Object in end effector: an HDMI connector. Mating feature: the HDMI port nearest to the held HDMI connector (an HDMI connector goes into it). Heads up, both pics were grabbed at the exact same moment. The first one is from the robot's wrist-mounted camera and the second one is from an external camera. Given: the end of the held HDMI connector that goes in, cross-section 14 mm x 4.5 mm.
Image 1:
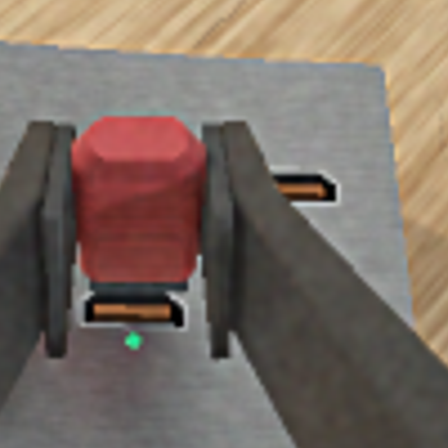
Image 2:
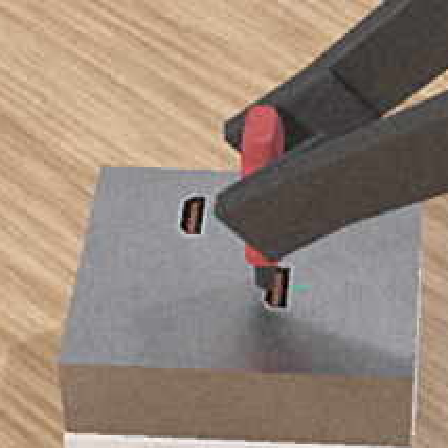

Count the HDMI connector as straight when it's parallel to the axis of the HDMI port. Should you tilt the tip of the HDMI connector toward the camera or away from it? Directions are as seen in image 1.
toward

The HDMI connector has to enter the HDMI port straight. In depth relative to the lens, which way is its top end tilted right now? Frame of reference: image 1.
Toward the lens

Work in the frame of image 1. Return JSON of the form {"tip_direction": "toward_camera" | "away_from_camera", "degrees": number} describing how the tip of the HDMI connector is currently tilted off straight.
{"tip_direction": "away_from_camera", "degrees": 2}

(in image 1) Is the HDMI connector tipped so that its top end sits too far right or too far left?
left

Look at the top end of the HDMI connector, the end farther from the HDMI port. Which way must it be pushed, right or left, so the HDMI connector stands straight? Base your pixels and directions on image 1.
Right

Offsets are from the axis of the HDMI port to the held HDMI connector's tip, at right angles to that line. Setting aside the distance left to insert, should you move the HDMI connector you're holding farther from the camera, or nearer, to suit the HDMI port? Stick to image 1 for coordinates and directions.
Nearer

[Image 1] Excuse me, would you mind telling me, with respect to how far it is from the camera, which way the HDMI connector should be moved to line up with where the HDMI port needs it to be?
Nearer the camera
